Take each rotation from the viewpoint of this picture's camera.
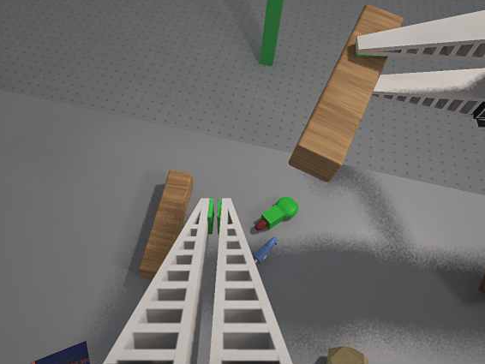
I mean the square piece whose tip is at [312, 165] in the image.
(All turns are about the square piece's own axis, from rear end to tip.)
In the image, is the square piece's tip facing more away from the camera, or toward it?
toward
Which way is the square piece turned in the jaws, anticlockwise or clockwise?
clockwise
